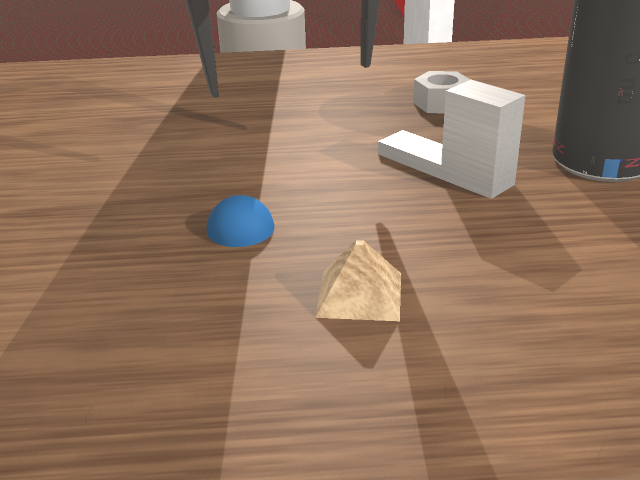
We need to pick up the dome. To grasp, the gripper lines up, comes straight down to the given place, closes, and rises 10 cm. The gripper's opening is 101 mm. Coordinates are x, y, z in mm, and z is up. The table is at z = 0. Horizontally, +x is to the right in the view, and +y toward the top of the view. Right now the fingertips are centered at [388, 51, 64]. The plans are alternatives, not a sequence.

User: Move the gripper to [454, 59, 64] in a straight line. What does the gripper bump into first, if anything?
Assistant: Nothing

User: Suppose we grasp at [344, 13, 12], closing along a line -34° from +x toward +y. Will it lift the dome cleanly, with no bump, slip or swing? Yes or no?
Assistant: No
